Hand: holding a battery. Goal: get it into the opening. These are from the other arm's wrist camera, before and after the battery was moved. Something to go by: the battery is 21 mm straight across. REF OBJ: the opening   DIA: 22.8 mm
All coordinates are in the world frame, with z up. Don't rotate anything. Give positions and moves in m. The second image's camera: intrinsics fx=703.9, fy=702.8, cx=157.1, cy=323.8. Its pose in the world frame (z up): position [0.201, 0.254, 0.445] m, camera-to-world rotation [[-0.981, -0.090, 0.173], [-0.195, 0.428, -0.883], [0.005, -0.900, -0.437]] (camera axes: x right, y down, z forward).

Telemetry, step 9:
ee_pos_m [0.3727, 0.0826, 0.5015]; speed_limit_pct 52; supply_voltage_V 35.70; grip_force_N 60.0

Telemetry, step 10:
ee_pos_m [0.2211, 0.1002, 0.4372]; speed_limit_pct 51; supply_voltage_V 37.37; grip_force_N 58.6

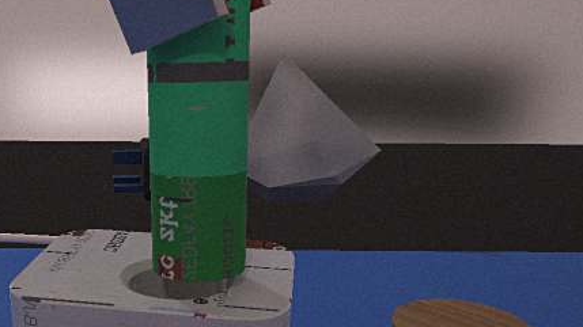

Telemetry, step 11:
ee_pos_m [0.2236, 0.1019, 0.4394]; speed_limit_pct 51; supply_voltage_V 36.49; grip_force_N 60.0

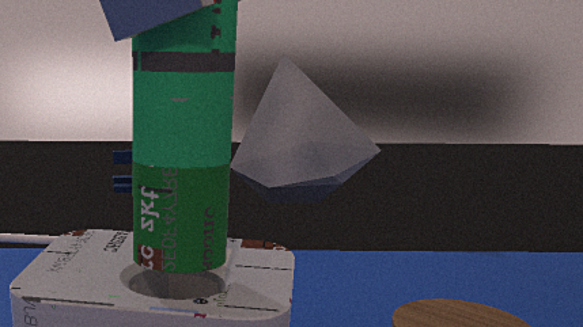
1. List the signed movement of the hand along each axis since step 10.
[0.0025, 0.0017, 0.0022]
